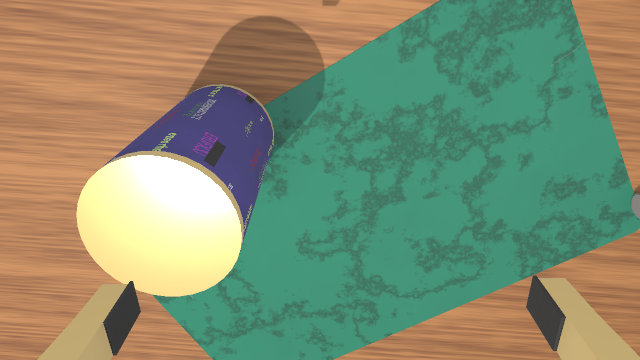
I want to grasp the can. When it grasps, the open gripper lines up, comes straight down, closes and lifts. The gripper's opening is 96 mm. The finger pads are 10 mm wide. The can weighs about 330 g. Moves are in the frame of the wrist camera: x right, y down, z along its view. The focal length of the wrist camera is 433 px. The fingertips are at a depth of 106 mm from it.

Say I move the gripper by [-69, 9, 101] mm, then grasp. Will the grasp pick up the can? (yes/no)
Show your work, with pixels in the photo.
Open fingertips: [82, 259] and [281, 256]
Their height above the table: 99 mm
Way in: clear.
The fingers overlap it by 23 mm from their tips.
They meet a corner or a slope.
That's too steep for friction to hold.
Answer: no
